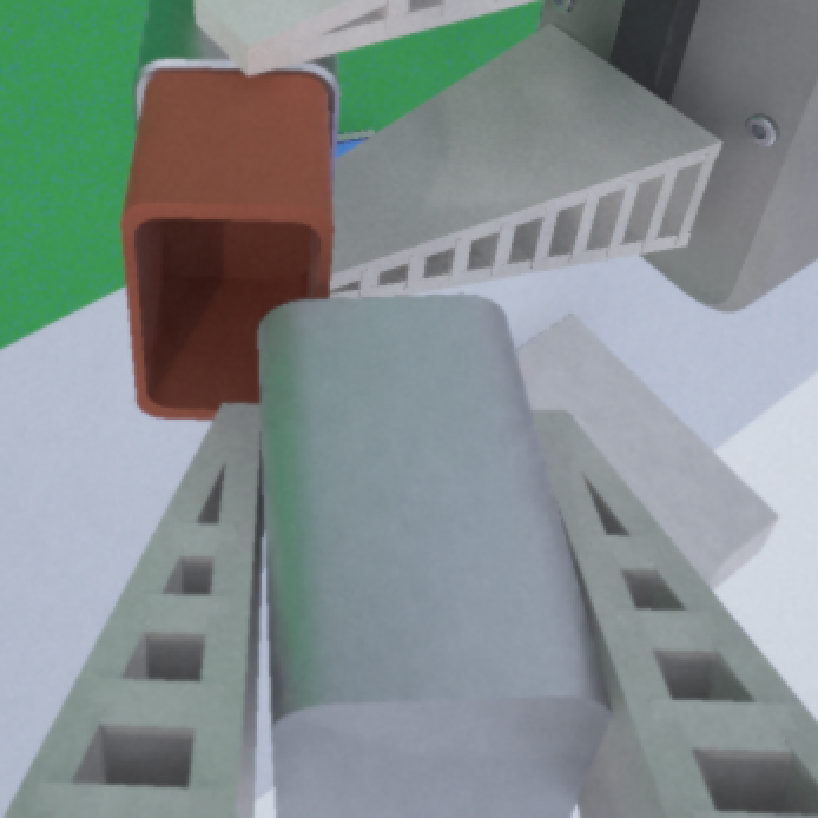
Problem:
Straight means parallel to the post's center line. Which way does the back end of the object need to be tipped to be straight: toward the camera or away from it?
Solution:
The back end needs to be tipped toward the camera.
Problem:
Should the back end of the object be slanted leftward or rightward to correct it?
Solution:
It should be slanted leftward.
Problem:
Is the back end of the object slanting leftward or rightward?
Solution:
It slants rightward.
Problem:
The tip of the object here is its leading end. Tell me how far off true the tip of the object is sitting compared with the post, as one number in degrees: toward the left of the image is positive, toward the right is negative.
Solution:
3°
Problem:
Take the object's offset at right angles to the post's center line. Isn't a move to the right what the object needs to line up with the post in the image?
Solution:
No
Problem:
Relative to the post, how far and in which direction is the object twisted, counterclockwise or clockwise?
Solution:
It's twisted 2° counterclockwise.
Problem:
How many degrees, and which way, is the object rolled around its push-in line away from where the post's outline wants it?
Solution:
2° counterclockwise.
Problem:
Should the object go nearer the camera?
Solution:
Yes
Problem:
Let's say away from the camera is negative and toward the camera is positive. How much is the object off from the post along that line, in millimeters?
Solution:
-9 mm
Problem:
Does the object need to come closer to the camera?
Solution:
Yes.
